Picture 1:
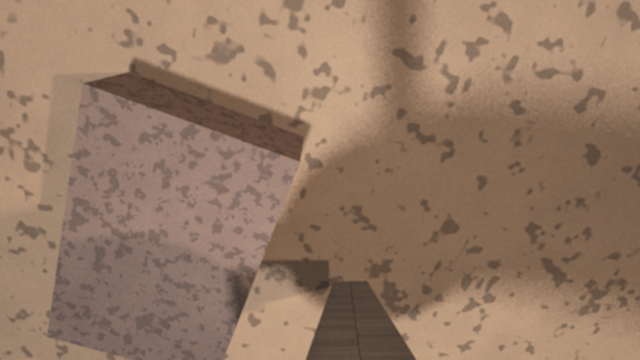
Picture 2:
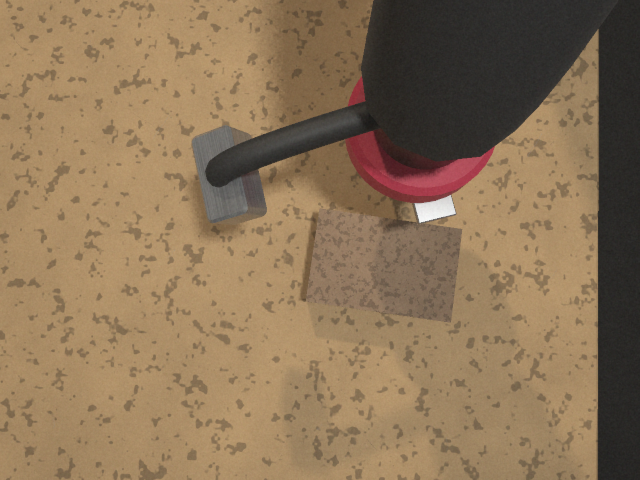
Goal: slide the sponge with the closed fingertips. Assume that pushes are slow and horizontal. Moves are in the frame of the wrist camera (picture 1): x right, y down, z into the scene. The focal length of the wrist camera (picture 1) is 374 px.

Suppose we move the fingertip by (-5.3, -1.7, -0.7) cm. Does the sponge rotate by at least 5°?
No.

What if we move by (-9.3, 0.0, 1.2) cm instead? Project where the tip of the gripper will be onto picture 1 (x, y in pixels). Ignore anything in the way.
(132, 285)
